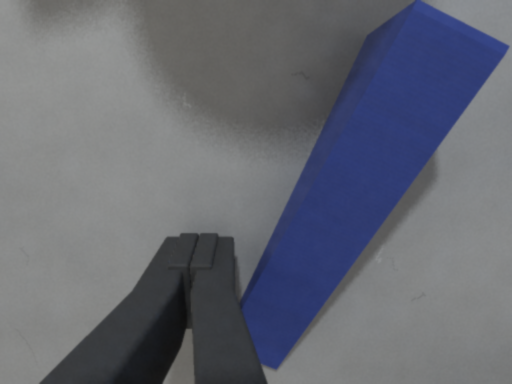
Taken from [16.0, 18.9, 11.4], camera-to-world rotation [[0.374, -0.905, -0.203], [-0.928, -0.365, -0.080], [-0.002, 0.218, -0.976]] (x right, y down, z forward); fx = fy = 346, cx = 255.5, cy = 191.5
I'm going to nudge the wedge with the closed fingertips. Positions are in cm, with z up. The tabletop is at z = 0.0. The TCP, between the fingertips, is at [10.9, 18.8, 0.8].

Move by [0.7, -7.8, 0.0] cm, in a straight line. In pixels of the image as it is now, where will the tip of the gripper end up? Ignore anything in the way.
[422, 324]

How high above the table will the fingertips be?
0.8 cm

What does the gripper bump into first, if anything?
The wedge

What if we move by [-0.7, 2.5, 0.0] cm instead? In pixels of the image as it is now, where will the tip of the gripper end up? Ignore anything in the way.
[123, 253]
